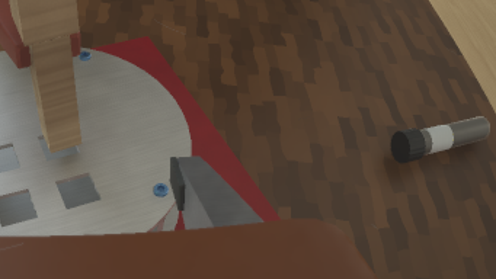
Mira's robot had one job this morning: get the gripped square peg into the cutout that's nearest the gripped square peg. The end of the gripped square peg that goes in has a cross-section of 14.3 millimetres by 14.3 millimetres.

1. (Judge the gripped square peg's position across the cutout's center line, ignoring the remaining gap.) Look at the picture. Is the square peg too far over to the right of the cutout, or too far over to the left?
right
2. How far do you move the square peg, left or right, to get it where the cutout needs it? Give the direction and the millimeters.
2 mm left
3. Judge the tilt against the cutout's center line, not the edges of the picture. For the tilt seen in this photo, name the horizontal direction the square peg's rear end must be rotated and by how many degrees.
Right, 4°
